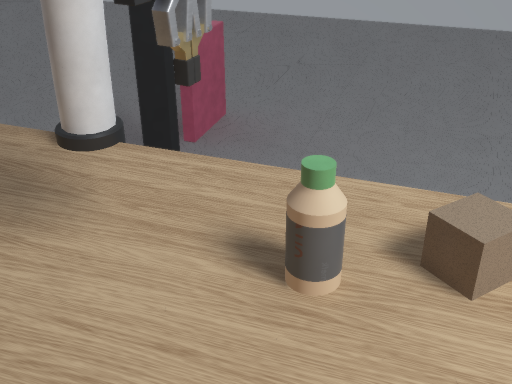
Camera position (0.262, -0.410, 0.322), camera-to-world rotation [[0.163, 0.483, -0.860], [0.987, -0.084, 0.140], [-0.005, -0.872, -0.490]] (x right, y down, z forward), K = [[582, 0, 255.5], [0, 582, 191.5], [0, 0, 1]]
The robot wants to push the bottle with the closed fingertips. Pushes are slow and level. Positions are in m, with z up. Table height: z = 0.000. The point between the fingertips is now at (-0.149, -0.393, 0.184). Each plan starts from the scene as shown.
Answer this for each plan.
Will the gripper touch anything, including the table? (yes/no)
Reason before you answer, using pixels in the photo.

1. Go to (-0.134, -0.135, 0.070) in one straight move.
Path of the gripper's tip: (188, 82) to (496, 197)
Height above the table: 0.184 m to 0.070 m
Nothing is in the way.
Answer: no

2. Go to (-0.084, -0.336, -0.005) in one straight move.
Path of the gripper's tip: (188, 82) to (278, 330)
Height above the table: 0.184 m to -0.005 m
After 0.159 m, the body of the gripper hits the bottle at (301, 170).
Answer: yes

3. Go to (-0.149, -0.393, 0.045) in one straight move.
Path of the gripper's tip: (188, 82) to (198, 241)
Height above the table: 0.184 m to 0.045 m
Nothing is in the way.
Answer: no
